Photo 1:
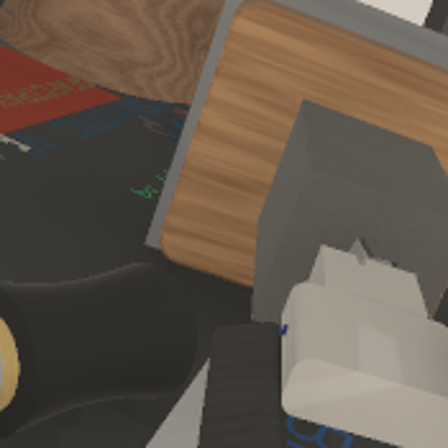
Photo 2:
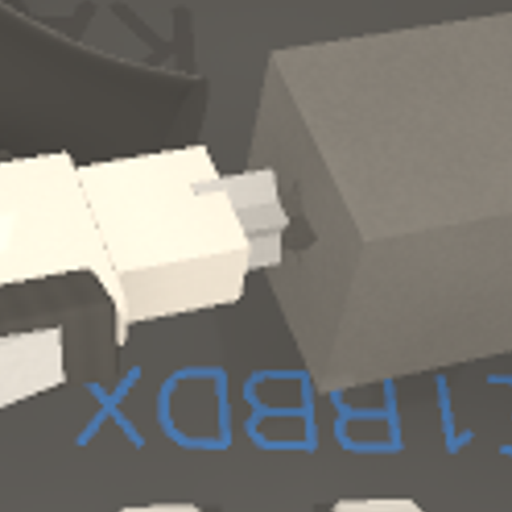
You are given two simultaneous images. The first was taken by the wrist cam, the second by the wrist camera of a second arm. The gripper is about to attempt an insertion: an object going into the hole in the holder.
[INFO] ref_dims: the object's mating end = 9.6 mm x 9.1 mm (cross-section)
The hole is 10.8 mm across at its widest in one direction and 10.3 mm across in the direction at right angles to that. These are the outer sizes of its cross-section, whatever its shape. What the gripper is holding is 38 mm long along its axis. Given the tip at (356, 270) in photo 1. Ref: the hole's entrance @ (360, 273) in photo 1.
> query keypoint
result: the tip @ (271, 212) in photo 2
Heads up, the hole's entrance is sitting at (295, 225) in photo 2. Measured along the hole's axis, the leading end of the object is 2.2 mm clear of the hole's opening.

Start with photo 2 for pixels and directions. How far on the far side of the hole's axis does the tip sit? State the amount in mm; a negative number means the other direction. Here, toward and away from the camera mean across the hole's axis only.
-0.1
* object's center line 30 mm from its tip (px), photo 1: (374, 372)
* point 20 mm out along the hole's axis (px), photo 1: (372, 335)
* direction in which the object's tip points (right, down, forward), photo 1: [-0.07, -0.39, 0.92]
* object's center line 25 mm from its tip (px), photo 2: (28, 259)
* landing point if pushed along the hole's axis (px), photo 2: (292, 208)
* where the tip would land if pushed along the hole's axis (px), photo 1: (355, 264)
